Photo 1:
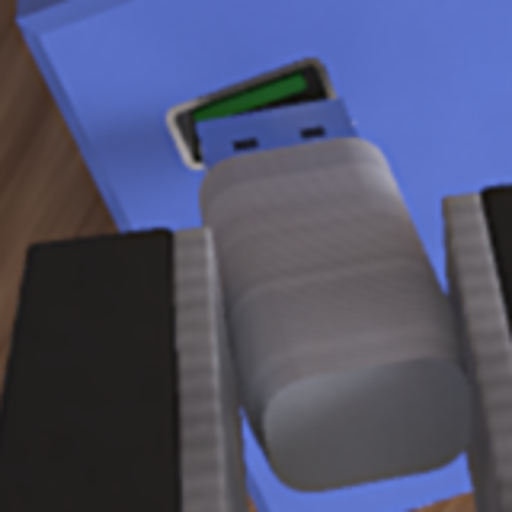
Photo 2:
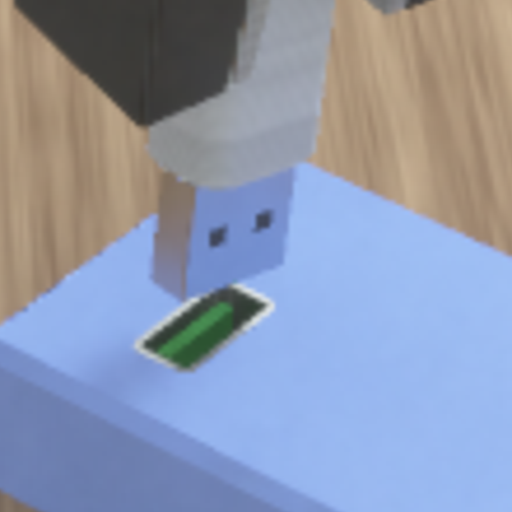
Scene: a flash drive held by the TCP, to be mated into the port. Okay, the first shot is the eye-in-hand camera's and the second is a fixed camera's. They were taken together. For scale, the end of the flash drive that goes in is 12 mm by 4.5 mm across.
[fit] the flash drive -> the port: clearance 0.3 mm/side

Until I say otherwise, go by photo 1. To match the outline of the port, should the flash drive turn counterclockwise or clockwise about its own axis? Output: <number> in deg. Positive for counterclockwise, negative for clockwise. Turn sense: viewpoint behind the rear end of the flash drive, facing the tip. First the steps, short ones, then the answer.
Across its tip, its midline runs from (199, 146) to (345, 121)
Matched to the port, that would run from (203, 161) to (341, 106)
So it's rolled about 13° clockwise
Answer: 13

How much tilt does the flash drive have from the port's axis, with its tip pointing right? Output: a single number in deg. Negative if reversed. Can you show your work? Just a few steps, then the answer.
Tip at (272, 133)
30 mm back along its center line: (335, 324)
If it were straight, that would be at (304, 344)
The difference has a component of 33.3 px right
At about 15.0 px/mm, that's 33.3 / 15.0 = 2.2 mm
Its rear end leans asin(2.2 / 30) = 4° that way, so its tip points left
Answer: -4

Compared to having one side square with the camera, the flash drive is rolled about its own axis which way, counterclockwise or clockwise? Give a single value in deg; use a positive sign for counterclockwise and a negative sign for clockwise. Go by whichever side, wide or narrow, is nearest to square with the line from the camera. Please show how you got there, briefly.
Across its tip, its midline runs from (199, 146) to (345, 121)
Square to the camera, that would run from (202, 157) to (343, 110)
So it's rolled about 10° clockwise
Answer: -10

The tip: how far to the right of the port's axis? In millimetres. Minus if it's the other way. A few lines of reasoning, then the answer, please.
Tip at (272, 133), port at (253, 114)
Gap along the axis ≈ 4.7 mm
Pushed straight in, it lands at (268, 107)
Its miss has a component of 15.5 px right
Scale that way ≈ 12.05 px/mm
Offset = 15.5 / 12.05 = 1.3 mm
Answer: 1.3

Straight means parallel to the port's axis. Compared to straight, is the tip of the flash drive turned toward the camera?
No

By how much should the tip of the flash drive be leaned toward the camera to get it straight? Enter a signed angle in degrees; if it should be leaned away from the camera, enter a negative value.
2°

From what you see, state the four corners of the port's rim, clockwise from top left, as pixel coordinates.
(171, 114), (315, 61), (335, 114), (194, 165)

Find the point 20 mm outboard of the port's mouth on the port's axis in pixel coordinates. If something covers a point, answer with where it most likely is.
(270, 239)

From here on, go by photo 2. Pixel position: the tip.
(216, 274)

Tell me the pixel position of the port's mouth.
(204, 325)

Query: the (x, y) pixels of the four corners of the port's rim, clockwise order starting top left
(138, 346), (222, 281), (270, 305), (186, 370)

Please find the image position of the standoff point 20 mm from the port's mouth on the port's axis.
(222, 134)

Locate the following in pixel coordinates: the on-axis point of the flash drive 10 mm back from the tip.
(228, 173)

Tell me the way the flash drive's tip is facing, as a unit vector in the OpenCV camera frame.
[-0.09, 0.90, 0.42]

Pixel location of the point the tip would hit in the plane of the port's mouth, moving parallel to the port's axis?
(212, 317)

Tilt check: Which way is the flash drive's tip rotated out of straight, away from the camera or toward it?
The tip is rotated 5° toward the camera.
